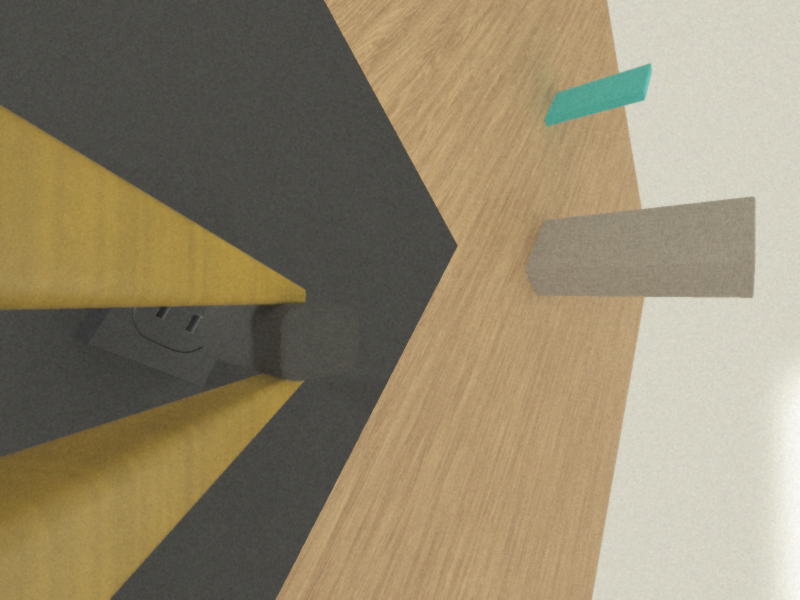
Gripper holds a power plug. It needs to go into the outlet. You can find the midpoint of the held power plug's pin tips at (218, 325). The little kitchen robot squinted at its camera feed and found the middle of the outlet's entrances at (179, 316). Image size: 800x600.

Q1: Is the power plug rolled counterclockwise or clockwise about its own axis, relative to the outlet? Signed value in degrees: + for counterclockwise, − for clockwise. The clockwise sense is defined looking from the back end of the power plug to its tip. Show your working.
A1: Across its tip, its midline runs from (218, 333) to (218, 317)
Matched to the outlet, that would run from (214, 333) to (222, 317)
So it's rolled about 28° counterclockwise
So: 28
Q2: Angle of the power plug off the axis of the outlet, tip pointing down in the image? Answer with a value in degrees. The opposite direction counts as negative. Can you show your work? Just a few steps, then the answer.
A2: Tip at (218, 325)
50 mm back along its center line: (296, 337)
If it were straight, that would be at (298, 335)
The difference has a component of 2.0 px down in the image
At about 3.43 px/mm, that's 2.0 / 3.43 = 0.6 mm
Its back end leans asin(0.6 / 50) = 1° that way, so its tip points up in the image
So: -1
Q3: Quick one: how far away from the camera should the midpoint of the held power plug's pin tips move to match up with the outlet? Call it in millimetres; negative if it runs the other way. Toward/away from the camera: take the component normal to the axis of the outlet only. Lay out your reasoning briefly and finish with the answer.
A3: Tip at (218, 325), outlet at (179, 316)
Gap along the axis ≈ 23.1 mm
Pushed straight in, it lands at (192, 322)
Its miss has a component of 14.2 px farther from the camera
Scale that way ≈ 2.54 px/mm
Offset = 14.2 / 2.54 = 5.6 mm
So: -5.6
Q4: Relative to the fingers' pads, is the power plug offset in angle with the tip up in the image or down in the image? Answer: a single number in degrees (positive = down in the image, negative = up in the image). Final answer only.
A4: -1
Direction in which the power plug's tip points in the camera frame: [-0.75, -0.03, 0.66]
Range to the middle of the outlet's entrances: 18.3 cm
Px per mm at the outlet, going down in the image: 2.5
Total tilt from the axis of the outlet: 1 degree
